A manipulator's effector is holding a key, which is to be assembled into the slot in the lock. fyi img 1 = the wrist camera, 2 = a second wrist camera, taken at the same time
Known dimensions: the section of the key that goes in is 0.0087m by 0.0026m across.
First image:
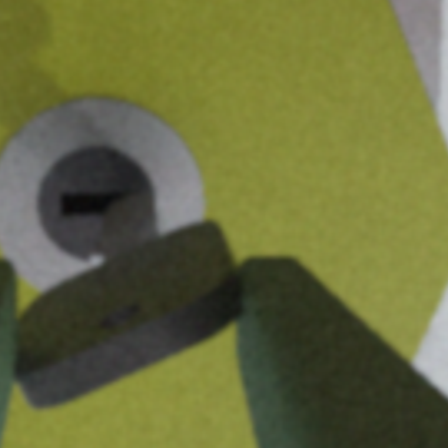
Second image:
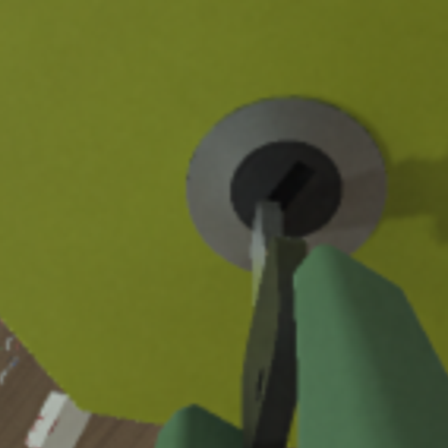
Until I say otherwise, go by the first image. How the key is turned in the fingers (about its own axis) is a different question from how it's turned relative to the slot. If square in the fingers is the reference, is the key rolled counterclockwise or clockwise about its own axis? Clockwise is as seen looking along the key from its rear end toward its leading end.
Counterclockwise
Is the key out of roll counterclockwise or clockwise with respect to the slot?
Counterclockwise
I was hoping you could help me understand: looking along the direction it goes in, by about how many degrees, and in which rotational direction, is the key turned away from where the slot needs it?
25.1° counterclockwise
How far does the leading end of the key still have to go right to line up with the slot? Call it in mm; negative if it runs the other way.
-4
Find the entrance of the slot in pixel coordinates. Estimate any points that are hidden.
[96, 204]
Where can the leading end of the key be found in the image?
[126, 208]
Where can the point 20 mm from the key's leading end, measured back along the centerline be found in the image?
[126, 261]
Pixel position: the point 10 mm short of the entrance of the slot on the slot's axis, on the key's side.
[94, 228]
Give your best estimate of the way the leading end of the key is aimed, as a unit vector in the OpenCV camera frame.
[0.03, -0.15, 0.99]
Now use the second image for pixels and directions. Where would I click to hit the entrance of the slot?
[286, 191]
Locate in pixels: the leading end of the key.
[266, 209]
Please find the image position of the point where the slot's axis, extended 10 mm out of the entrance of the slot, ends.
[289, 228]
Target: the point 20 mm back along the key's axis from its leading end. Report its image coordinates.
[270, 289]
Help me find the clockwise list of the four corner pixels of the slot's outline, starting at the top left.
[297, 159], [316, 171], [274, 221], [256, 210]
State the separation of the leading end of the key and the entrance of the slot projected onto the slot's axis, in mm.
0
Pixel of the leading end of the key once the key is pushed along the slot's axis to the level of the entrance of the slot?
[266, 209]
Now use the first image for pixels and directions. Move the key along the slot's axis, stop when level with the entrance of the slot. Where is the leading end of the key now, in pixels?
[126, 208]
